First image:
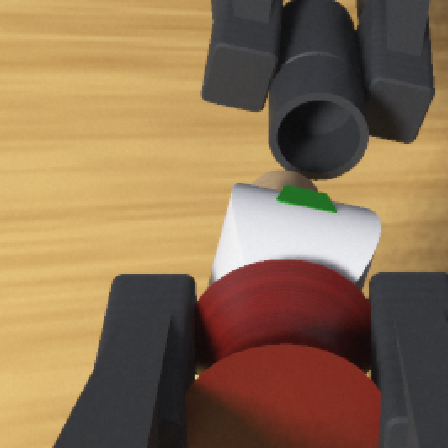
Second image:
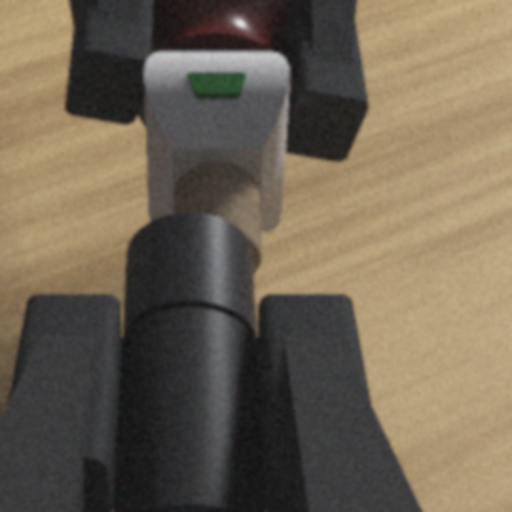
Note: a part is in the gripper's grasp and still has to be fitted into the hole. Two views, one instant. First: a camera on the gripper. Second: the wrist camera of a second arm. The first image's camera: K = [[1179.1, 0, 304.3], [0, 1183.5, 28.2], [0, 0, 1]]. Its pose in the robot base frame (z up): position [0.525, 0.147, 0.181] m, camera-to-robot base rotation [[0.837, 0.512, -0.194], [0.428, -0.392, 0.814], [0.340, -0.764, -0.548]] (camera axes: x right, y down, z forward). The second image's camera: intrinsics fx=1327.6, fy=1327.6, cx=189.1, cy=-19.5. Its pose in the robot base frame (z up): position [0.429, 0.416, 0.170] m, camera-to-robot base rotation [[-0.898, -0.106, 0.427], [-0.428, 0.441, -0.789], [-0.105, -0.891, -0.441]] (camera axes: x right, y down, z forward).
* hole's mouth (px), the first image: [318, 137]
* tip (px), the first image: [282, 201]
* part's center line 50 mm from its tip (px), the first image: [283, 428]
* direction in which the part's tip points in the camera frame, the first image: [-0.02, -0.42, 0.91]
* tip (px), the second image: [218, 260]
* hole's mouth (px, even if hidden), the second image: [189, 256]
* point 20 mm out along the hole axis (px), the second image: [189, 147]
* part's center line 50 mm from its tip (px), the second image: [213, 29]
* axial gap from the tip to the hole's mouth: 7.1 mm
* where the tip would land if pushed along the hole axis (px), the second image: [219, 300]
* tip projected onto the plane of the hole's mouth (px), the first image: [282, 177]

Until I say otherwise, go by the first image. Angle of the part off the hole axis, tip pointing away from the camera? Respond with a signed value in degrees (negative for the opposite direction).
0

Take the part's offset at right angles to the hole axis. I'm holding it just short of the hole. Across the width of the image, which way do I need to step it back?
To the right.

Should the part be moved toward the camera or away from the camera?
toward the camera

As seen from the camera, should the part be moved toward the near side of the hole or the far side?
near

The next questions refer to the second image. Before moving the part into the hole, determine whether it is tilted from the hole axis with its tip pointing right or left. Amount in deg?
0°
